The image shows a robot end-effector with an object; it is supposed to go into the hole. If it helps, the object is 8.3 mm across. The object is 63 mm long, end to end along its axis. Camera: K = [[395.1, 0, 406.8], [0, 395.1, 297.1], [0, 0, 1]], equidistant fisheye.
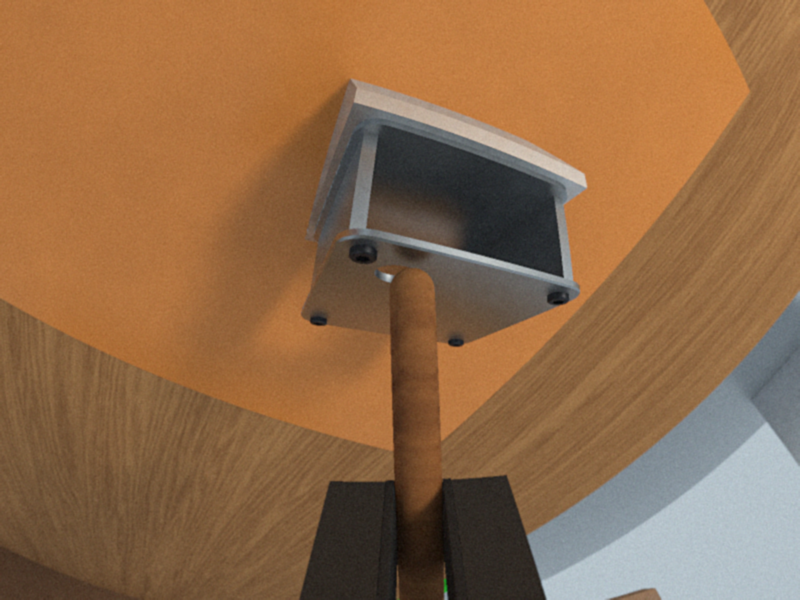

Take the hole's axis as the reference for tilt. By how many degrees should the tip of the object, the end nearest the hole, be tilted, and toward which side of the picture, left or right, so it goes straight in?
5° to the right
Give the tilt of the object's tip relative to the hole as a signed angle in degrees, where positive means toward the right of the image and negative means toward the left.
-5°
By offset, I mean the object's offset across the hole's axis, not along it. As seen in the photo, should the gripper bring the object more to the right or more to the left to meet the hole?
It should bring it more to the left.
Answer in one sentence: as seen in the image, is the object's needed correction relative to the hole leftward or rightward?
Its needed correction is leftward.
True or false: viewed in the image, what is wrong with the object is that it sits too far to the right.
True
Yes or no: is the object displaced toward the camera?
Yes
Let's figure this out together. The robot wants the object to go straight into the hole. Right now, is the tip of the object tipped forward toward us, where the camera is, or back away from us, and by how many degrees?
Forward toward us, 5 degrees.
